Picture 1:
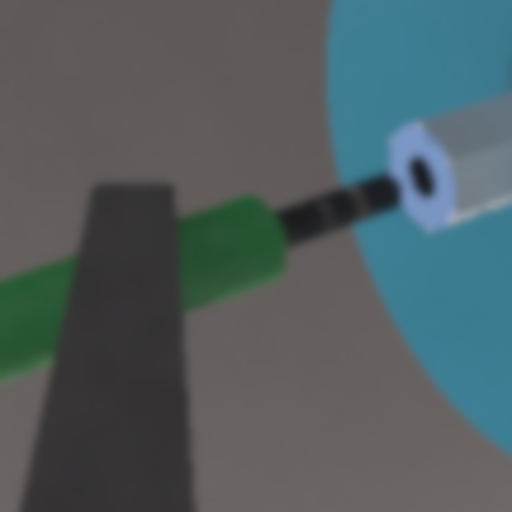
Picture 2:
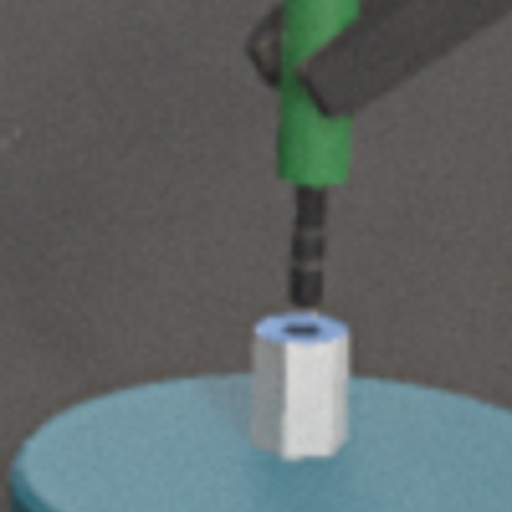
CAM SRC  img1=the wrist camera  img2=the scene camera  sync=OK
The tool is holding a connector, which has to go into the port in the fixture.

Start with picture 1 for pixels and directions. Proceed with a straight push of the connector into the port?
Yes. It's lined up and straight, so guide it straight in.
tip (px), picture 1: x=395, y=189
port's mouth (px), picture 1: x=422, y=177
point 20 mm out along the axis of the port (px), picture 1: x=228, y=243
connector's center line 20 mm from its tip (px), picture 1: x=200, y=258
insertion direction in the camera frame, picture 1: [0.84, -0.28, 0.47]
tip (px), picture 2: x=304, y=303
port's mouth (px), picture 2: x=302, y=330
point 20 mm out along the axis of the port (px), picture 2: x=308, y=147
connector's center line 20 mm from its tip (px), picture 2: x=315, y=119
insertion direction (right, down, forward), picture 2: [0.01, 0.94, 0.34]
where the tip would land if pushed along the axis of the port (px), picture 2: x=303, y=330
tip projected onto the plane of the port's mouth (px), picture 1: x=422, y=179
